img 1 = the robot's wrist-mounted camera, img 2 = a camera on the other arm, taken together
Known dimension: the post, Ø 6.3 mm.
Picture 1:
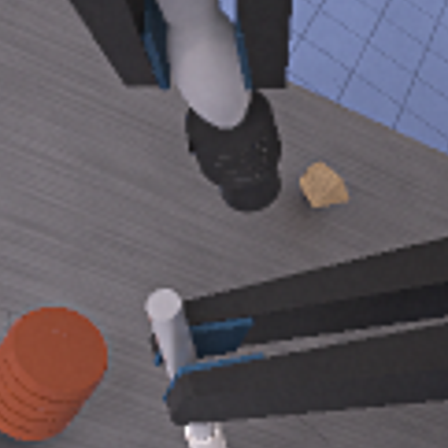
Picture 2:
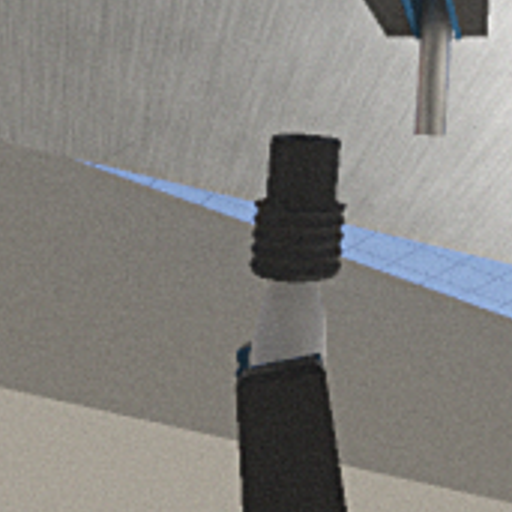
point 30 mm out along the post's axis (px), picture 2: [419, 286]
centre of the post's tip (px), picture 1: [163, 304]
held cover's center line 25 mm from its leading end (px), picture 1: [225, 110]
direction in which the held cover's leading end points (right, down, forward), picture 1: [0.08, 0.55, 0.83]
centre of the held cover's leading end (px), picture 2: [306, 137]
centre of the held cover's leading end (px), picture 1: [251, 186]
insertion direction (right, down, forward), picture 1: [-0.02, 0.55, 0.84]
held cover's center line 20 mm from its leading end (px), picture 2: [297, 249]
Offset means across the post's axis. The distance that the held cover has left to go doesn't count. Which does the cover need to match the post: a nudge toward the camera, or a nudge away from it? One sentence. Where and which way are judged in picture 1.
It needs a nudge toward the camera.
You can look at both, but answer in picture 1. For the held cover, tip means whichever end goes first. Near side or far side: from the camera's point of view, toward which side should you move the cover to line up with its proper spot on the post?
Near side
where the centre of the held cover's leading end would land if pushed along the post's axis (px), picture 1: [251, 191]
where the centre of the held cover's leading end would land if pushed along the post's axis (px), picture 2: [307, 128]
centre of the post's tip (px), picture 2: [429, 135]
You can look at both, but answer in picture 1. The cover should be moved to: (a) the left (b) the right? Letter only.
a
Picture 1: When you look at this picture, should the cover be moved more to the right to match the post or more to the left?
left
